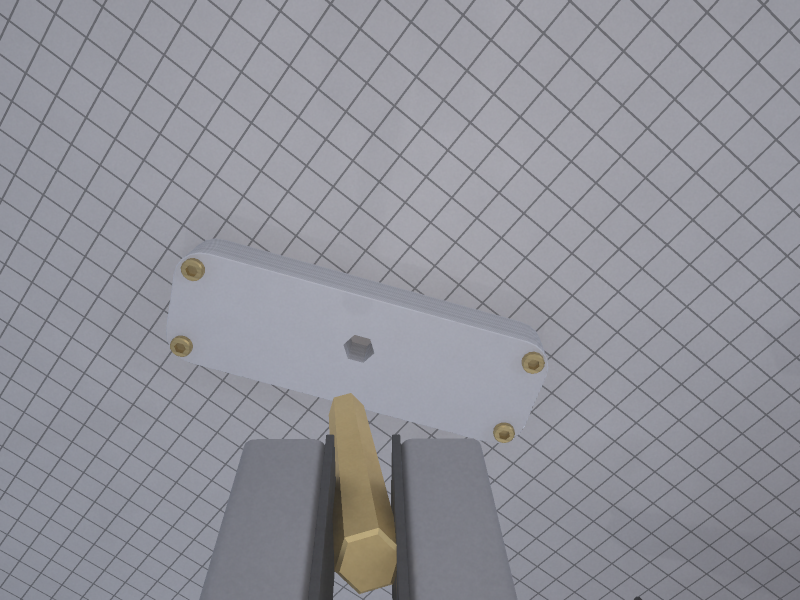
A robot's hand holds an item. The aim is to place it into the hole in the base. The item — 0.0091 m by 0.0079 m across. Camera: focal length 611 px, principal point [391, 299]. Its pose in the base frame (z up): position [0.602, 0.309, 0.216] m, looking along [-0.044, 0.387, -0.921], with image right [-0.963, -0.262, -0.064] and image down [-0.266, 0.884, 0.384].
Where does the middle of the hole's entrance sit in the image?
[358, 348]
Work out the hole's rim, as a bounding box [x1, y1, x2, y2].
[343, 335, 373, 362]
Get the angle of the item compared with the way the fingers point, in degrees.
23
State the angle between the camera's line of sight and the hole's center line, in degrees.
28
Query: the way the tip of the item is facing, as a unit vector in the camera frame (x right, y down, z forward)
[-0.11, -0.08, 0.99]
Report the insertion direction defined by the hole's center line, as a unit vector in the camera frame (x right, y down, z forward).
[0.06, -0.38, 0.92]
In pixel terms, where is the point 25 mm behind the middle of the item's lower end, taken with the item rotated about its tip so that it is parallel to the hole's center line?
[330, 473]
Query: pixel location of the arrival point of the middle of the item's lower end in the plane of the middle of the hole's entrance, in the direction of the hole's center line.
[358, 359]
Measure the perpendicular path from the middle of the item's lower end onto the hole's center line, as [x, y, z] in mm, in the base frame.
[0.6, -3.5, 0.0]
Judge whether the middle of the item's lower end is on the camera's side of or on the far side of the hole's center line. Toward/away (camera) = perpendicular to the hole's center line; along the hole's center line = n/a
Far side
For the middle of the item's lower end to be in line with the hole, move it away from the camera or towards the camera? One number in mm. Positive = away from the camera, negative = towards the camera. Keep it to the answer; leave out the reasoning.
-3.6
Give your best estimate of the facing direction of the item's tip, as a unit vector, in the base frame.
[0.08, 0.35, -0.93]
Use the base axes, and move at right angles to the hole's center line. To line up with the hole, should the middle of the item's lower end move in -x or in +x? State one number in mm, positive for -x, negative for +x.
-0.6
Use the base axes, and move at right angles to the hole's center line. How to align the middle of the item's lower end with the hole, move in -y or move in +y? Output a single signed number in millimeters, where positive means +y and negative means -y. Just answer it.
-3.5
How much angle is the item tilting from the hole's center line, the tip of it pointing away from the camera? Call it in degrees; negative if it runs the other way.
20
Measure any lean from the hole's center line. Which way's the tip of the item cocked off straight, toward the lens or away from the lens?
Away
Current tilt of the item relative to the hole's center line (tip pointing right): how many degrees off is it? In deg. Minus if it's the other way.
-5
